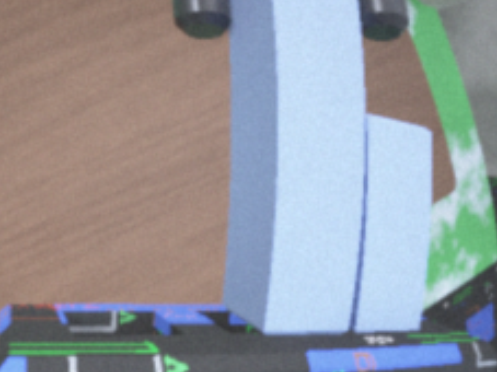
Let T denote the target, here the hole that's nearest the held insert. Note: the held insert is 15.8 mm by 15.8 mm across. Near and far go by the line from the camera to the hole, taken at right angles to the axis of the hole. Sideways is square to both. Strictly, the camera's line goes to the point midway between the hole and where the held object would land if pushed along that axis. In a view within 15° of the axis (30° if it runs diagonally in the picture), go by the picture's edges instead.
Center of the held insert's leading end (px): [282, 321]
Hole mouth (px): [255, 320]
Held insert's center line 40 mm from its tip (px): [295, 70]
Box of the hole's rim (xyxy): [194, 310, 320, 334]
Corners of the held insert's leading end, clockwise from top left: [227, 310], [296, 310], [341, 333], [265, 335]
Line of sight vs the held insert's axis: 77°
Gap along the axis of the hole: 0.0005 m
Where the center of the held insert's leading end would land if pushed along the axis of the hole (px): [282, 324]
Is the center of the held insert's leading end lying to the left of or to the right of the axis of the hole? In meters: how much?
Right, 0.0046 m
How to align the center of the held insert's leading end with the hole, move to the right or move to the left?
Left
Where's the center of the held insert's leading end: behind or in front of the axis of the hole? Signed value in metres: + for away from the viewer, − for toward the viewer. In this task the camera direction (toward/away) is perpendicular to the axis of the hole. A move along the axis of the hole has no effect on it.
-0.0001
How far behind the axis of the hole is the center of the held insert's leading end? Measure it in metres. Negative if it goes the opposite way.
-0.0001
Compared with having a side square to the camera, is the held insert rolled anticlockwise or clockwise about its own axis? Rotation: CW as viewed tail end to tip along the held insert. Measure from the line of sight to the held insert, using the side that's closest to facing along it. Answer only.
Anticlockwise
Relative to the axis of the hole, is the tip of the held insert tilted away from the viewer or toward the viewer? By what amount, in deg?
Away, 2°
